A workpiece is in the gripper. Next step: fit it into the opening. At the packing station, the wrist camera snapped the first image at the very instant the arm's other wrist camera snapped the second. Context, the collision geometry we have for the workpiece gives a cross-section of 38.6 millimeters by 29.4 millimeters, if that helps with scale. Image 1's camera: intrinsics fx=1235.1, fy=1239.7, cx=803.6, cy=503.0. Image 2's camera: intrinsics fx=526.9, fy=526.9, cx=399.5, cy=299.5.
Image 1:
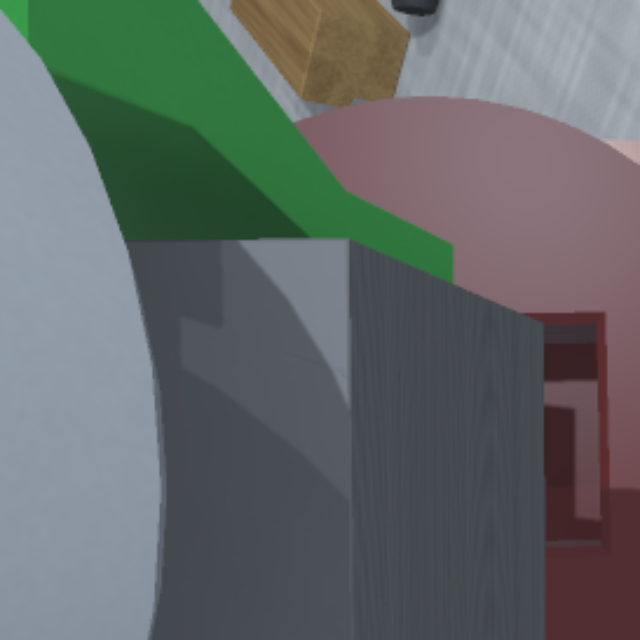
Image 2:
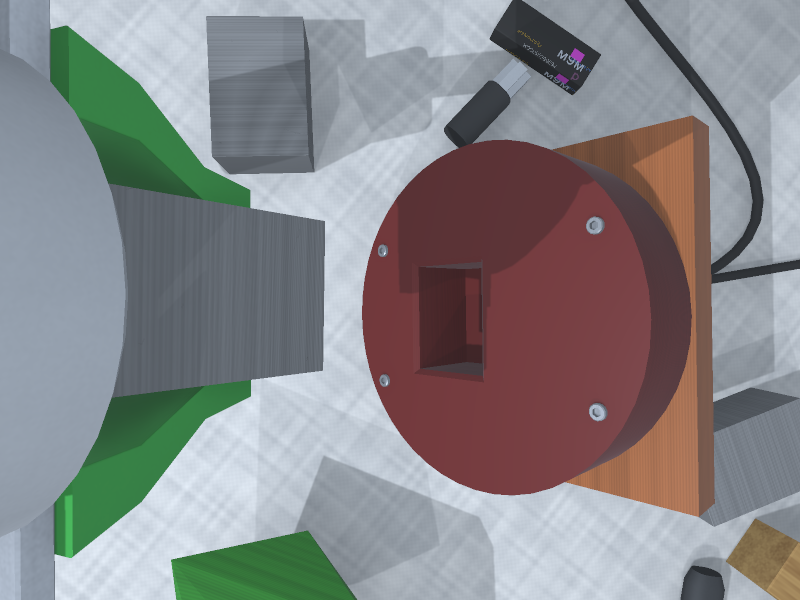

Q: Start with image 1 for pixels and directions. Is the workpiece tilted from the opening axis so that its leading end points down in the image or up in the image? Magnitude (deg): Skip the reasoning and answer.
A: Up, 1°
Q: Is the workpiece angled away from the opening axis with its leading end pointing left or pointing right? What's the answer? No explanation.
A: Right
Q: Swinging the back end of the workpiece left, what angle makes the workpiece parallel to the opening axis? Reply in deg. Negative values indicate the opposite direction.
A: -8
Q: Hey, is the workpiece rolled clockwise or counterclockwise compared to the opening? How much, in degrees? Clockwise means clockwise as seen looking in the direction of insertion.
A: Clockwise, 1°
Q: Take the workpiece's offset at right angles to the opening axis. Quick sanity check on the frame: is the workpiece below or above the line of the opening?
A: Below
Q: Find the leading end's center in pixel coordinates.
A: (425,483)
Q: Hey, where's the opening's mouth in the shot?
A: (511,436)
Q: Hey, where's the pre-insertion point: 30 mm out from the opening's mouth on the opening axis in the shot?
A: (481,427)
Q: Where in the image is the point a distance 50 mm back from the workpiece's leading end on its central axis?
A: (209,493)
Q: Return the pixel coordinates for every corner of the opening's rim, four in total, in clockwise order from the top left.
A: (420,324), (595,322), (600,546), (426,550)
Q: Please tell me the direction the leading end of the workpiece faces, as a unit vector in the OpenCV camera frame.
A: [0.05, -0.03, 1.00]
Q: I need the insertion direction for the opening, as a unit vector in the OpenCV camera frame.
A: [-0.09, -0.01, 1.00]
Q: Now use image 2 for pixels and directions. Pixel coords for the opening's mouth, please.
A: (445,318)
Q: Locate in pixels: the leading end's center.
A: (287,295)
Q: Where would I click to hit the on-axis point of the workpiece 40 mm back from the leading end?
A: (141,292)
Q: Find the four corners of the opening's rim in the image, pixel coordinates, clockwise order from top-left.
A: (415,266), (477,261), (479,376), (416,369)
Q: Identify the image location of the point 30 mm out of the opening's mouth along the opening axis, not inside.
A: (384,321)
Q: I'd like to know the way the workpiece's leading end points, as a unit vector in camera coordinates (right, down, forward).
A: [0.62, 0.01, 0.78]
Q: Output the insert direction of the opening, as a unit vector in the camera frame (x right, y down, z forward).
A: [0.72, -0.01, 0.69]
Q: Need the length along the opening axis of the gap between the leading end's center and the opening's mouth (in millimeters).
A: 66.1 mm
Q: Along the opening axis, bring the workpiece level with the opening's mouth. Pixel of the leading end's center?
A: (446,295)
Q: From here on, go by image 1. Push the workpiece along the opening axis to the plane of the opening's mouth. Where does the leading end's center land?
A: (508,484)
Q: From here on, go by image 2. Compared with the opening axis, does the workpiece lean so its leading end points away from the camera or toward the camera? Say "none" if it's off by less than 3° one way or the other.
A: Away
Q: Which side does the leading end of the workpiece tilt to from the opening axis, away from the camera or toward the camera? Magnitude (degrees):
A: Away, 8°
